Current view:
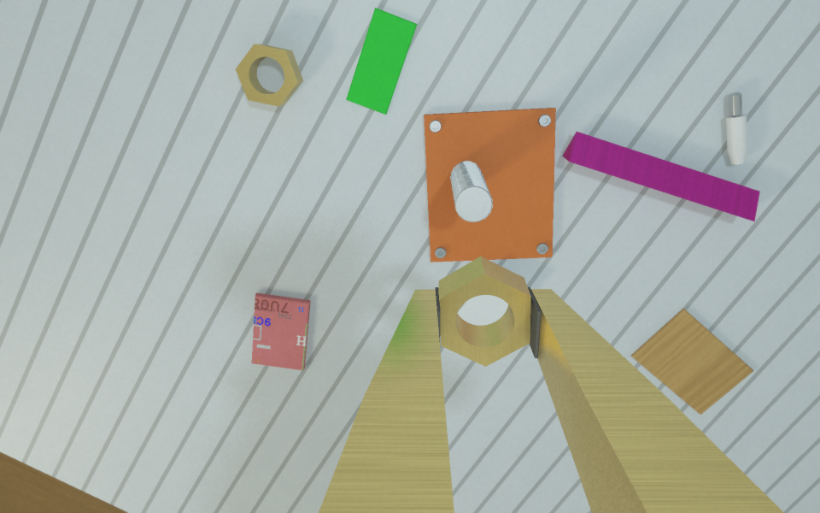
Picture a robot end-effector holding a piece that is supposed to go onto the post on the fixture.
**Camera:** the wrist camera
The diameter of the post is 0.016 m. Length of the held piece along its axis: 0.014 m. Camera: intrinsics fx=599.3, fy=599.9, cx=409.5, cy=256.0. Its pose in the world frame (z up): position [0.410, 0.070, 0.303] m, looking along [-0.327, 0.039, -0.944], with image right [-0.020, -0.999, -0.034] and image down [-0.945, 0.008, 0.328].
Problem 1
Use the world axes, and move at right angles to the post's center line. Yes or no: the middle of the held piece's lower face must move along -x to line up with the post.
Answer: no
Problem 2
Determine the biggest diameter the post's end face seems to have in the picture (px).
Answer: 35 px
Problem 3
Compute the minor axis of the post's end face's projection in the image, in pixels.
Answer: 34 px
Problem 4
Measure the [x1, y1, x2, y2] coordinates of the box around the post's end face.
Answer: [456, 187, 491, 221]
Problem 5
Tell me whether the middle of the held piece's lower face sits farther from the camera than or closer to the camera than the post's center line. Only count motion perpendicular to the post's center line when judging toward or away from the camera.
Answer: farther
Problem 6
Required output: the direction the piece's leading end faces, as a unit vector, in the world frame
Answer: [0.04, 0.00, -1.00]
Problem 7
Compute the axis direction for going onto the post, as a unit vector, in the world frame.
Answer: [0.00, 0.00, -1.00]
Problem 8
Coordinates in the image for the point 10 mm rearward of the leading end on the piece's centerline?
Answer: (484, 315)
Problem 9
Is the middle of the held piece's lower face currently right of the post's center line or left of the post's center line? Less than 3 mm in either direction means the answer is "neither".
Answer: left
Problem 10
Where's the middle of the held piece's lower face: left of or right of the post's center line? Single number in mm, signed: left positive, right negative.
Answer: 5
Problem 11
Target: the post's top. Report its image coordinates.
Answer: (473, 204)
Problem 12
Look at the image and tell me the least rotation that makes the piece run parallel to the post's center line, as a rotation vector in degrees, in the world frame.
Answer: [0, 2, 0]
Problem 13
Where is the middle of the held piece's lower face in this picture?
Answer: (481, 301)
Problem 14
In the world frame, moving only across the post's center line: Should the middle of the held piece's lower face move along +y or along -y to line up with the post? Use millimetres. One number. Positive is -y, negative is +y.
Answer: 2
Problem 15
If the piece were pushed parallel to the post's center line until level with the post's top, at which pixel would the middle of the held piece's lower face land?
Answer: (467, 232)
